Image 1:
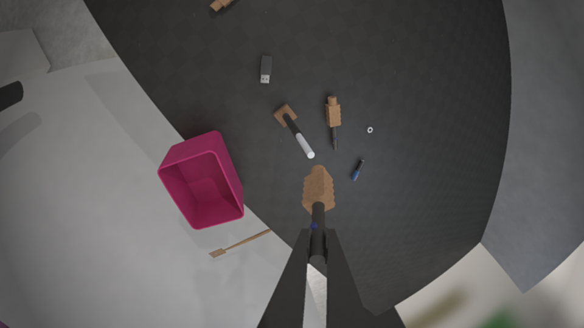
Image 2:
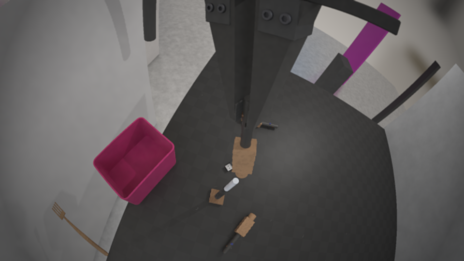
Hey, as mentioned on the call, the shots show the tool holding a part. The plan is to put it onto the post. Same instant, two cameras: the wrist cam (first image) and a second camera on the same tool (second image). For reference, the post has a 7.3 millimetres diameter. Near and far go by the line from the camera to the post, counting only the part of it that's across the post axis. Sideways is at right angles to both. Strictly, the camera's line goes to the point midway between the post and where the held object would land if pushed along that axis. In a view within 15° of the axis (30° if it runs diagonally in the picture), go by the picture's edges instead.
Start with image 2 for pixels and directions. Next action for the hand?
Swing the part's tail end 13 degrees to the right and 13 degrees toward the bottom of the picture, pivoting on its leading end. Shift the part 1.8 mm to the right and 1.3 mm toward the bottom of the picture. Then push it straight on.
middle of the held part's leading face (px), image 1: (318, 171)
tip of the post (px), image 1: (311, 155)
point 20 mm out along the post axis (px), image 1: (317, 165)
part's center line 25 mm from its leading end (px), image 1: (318, 187)
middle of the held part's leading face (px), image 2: (241, 172)
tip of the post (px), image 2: (235, 180)
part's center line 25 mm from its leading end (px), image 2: (243, 159)
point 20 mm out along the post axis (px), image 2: (240, 176)
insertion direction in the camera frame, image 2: [-0.25, 0.49, 0.83]
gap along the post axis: 29.5 mm
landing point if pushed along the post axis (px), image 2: (234, 179)
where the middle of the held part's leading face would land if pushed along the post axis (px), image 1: (309, 155)
